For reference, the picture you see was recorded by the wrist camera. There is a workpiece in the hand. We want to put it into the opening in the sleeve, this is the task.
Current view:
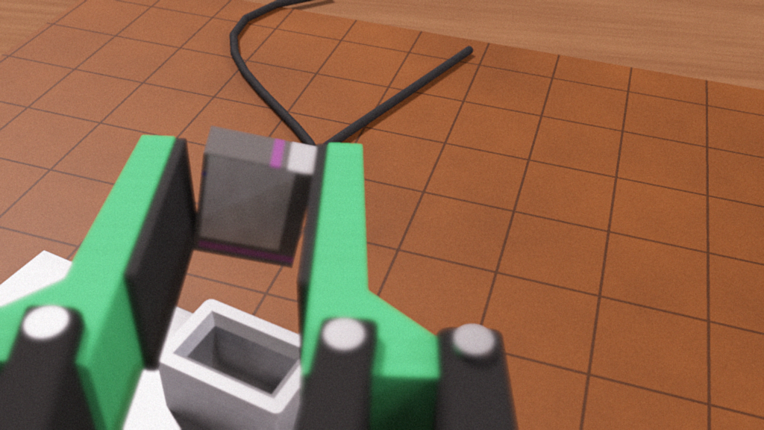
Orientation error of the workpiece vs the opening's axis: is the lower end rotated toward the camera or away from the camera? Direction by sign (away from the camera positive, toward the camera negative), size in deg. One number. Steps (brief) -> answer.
If it were straight, the workpiece would be seen about 49° from end-on
It's seen about 40° from end-on
Its tail end leans 49 - 40 = 9° toward the camera, so its lower end points away from the camera
=> 9
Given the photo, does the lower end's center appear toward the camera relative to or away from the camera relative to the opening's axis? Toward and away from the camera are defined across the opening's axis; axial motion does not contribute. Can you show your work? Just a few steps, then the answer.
Lower end at [245, 245], opening at [241, 352]
Gap along the axis ≈ 32.9 mm
Pushed straight in, it lands at [257, 368]
Its miss has a component of 18.0 px toward the camera
Scale that way ≈ 3.78 px/mm
Offset = 18.0 / 3.78 = 4.8 mm
=> Toward
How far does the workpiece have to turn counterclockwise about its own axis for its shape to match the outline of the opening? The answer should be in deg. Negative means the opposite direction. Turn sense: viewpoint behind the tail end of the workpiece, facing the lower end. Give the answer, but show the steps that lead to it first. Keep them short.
Across its lower end, its midline runs from [196, 236] to [294, 254]
Matched to the opening, that would run from [205, 222] to [286, 269]
So it's rolled about 25° counterclockwise
=> -25
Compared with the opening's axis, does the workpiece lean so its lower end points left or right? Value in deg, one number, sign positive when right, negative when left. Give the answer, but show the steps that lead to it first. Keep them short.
Lower end at [245, 245]
20 mm back along its center line: [260, 165]
If it were straight, that would be at [236, 152]
The difference has a component of 21.3 px right
At about 6.38 px/mm, that's 21.3 / 6.38 = 3.3 mm
Its tail end leans asin(3.3 / 20) = 9° that way, so its lower end points left
=> -9
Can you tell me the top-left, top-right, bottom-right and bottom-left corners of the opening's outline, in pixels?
[213, 319], [297, 354], [271, 388], [185, 350]
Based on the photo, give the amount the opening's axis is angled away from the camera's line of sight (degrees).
41 deg
